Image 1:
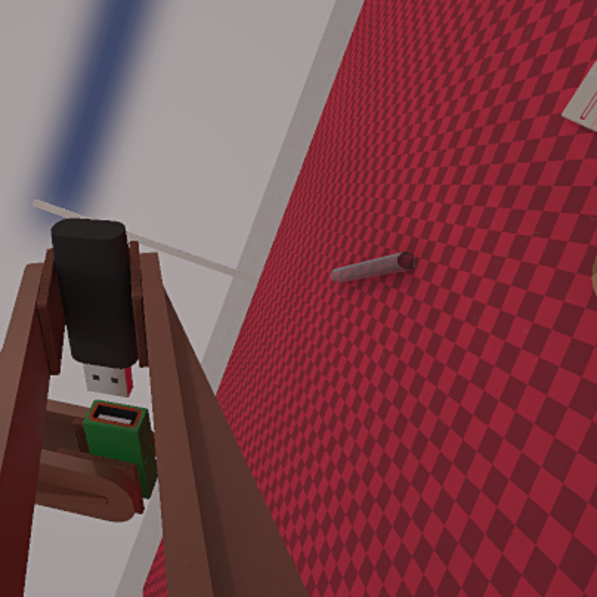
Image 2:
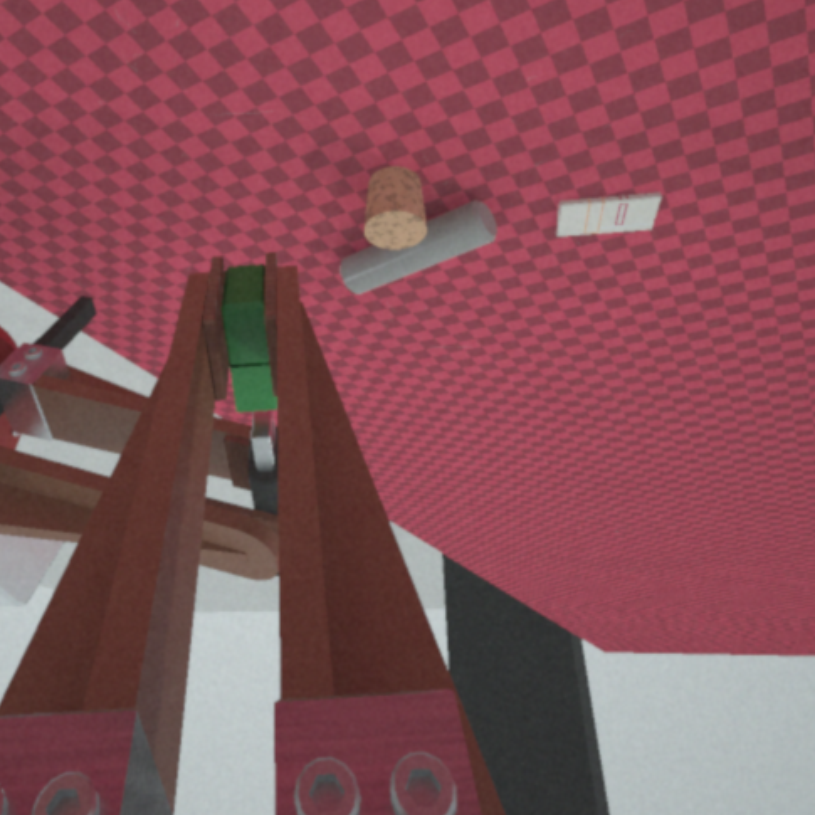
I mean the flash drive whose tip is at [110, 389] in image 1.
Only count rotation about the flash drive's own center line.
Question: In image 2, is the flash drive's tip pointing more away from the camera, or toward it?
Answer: Toward

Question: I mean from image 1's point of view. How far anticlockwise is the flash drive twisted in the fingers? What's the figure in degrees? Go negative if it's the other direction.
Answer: -20

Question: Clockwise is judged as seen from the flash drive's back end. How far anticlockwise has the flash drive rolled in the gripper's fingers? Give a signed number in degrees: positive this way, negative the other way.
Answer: -20
